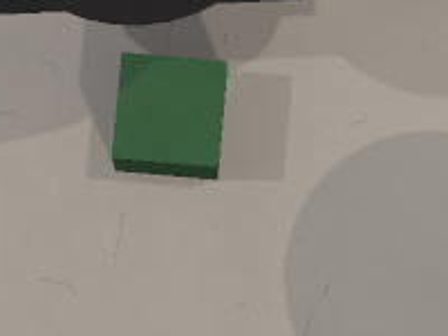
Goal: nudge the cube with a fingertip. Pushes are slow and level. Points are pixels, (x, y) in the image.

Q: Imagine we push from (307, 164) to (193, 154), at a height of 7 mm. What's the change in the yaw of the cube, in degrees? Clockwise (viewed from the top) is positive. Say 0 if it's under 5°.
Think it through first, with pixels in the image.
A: In the image, it goes mostly left.
The center of mass is at (170, 117).
The push's line passes below the center of mass.
Pushing left, below the center of mass, turns it clockwise.
Answer: 17
